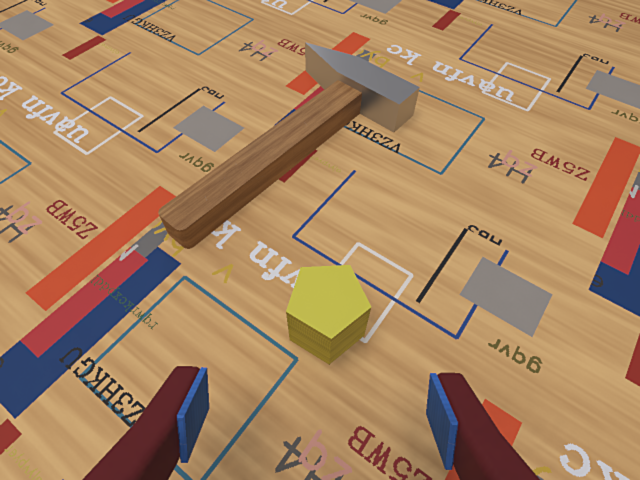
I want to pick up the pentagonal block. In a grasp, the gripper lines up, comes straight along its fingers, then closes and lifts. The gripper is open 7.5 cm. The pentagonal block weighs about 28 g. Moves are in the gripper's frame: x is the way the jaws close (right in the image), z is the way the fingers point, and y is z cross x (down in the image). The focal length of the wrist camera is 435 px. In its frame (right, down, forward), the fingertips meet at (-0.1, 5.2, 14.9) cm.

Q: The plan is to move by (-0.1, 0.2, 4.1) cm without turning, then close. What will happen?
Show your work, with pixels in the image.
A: Open fingertips: (230, 335) and (402, 339)
Their height above the table: 2.7 cm
Way in: clear.
The fingers overlap it by 0.6 cm from their tips.
They meet a corner or a slope.
That's too steep for friction to hold.
Answer: It slips out of the fingers as they lift.
